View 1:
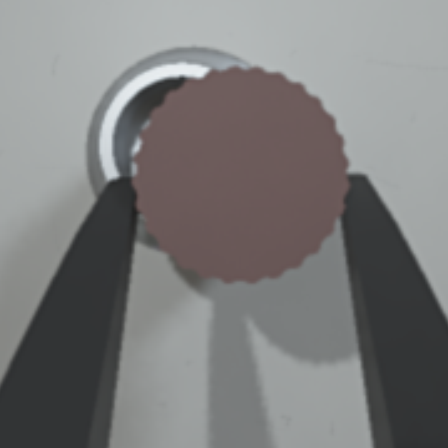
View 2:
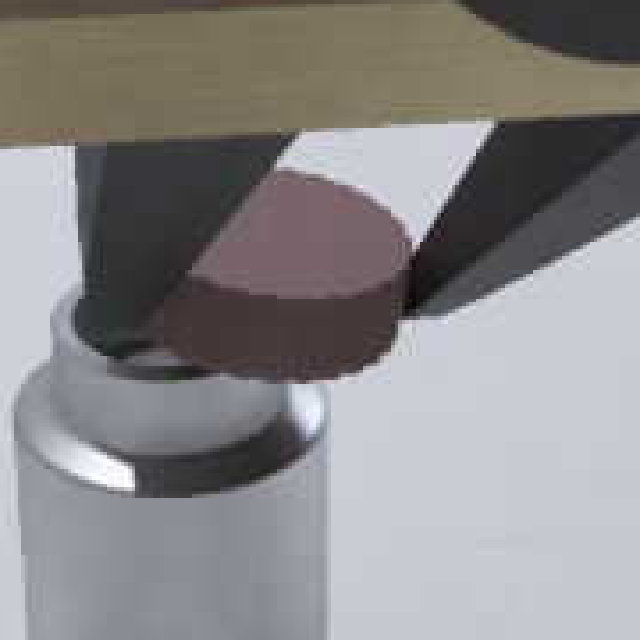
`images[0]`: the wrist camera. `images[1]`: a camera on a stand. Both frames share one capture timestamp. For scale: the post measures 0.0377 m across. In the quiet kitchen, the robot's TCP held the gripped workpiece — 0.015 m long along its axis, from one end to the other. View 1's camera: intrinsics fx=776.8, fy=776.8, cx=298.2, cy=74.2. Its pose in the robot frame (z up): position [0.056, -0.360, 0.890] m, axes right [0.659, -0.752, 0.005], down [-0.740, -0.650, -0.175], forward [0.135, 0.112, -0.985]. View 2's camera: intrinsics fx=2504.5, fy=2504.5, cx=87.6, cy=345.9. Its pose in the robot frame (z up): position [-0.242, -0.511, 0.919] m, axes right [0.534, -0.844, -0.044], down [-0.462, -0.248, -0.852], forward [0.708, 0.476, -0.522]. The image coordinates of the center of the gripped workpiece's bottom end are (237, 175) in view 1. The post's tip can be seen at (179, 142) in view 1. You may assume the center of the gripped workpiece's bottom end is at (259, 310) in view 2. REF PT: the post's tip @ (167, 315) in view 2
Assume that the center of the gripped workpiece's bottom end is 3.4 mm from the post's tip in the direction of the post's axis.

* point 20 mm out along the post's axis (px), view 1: (165, 133)
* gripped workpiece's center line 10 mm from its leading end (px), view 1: (241, 173)
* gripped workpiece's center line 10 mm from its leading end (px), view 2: (268, 254)
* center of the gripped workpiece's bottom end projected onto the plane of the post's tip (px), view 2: (259, 328)
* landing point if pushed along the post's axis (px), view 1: (238, 176)
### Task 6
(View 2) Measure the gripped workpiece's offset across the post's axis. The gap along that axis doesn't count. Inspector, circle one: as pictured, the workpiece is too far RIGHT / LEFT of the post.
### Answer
Right
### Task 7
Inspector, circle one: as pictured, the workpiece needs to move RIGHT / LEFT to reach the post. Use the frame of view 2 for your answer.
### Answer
Left
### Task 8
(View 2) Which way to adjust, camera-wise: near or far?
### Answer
Far.
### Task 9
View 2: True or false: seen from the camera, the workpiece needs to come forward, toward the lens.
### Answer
False
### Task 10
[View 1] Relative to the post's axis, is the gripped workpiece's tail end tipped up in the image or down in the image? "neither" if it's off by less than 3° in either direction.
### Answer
neither
